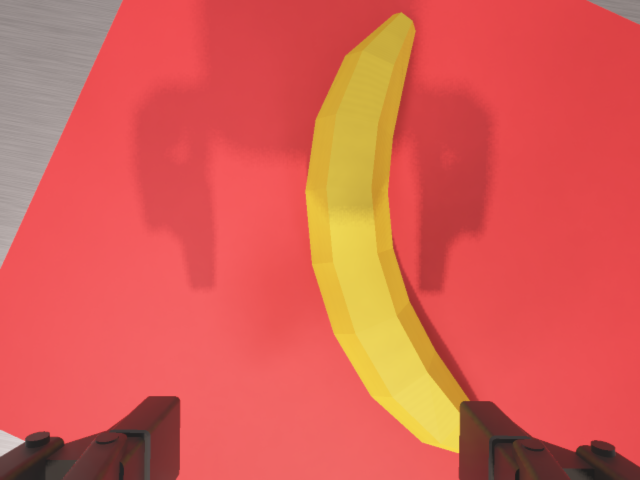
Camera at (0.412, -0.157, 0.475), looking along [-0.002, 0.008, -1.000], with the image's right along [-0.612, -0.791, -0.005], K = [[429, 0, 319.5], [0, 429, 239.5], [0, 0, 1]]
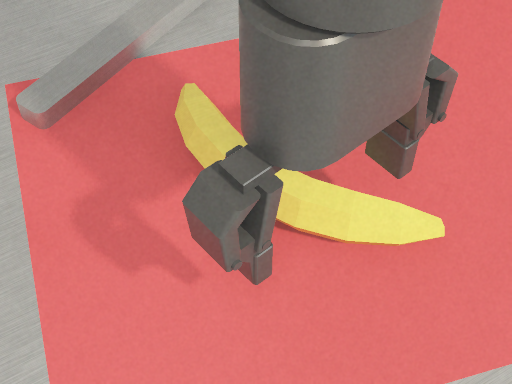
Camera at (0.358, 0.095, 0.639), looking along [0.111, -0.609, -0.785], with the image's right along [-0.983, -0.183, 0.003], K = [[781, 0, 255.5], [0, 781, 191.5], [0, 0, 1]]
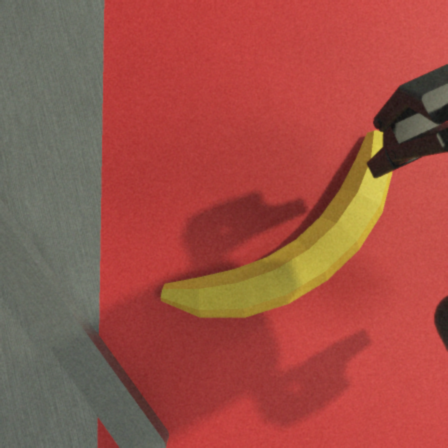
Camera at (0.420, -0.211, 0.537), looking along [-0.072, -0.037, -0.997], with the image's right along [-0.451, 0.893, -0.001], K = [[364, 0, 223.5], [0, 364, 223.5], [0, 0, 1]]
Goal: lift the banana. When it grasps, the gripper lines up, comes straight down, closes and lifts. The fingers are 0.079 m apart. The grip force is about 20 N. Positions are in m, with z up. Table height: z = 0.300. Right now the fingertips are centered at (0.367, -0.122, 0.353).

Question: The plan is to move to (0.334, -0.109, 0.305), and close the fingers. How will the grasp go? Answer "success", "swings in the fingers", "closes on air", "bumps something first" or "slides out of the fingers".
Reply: bumps something first

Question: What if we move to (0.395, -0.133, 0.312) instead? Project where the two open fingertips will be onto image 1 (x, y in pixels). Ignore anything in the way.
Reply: (196, 310) and (403, 313)

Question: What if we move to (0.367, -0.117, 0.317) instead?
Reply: (203, 397) and (416, 400)

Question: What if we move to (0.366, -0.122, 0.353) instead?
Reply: (182, 438) and (460, 443)

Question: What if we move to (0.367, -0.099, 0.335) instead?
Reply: (144, 452) and (385, 456)

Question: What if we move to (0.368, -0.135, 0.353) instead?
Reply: (216, 403) and (494, 407)
